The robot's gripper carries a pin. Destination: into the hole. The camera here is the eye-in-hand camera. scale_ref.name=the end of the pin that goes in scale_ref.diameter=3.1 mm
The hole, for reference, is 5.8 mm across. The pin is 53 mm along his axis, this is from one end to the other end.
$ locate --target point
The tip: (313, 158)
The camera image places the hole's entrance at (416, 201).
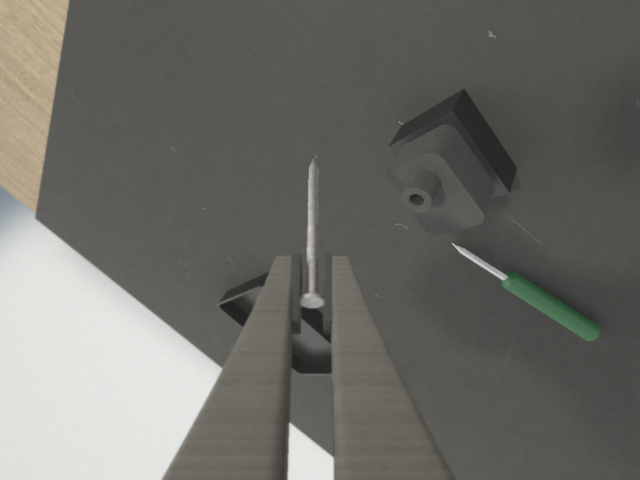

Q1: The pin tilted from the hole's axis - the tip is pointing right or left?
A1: Left
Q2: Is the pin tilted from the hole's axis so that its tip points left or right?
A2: Left
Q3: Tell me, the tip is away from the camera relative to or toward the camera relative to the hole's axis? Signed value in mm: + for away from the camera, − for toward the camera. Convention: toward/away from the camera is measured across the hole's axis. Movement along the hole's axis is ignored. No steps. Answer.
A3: -12.6
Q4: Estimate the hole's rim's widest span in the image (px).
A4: 15 px
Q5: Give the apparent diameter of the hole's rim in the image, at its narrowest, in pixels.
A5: 11 px
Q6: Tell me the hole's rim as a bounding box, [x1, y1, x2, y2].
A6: [409, 195, 423, 206]
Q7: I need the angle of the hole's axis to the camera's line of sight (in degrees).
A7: 43°
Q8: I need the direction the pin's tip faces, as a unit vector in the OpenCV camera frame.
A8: [0.00, -0.83, 0.56]
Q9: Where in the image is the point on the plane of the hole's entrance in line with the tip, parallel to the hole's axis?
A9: (341, 124)
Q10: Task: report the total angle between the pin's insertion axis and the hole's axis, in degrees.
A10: 28°
